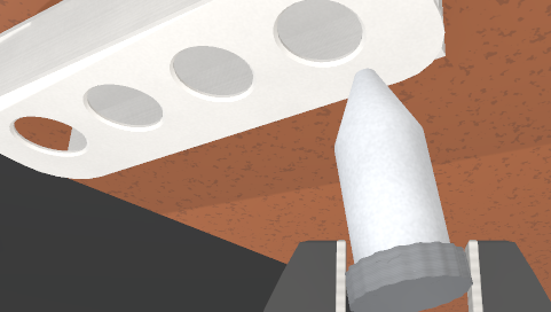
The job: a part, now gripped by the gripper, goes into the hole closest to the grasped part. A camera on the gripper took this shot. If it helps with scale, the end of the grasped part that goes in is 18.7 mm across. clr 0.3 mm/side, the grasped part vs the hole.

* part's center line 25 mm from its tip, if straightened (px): (365, 179)
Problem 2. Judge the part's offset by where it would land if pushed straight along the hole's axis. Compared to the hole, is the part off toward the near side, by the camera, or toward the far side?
Toward the near side, 2 mm.
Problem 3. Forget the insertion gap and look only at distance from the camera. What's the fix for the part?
Move it away from the camera.
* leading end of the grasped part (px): (365, 75)
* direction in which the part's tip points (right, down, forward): [-0.17, -0.93, 0.32]
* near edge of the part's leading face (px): (365, 68)
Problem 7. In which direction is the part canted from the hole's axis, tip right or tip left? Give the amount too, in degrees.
10° left
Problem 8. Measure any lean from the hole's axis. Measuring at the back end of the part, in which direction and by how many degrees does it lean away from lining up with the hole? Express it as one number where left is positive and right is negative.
-10°
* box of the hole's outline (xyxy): [277, 2, 362, 64]
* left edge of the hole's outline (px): (277, 34)
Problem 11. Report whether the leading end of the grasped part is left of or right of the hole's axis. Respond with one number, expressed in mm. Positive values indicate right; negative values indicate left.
10
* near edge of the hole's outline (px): (318, 2)
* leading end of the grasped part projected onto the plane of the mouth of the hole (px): (365, 30)
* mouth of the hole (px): (319, 35)
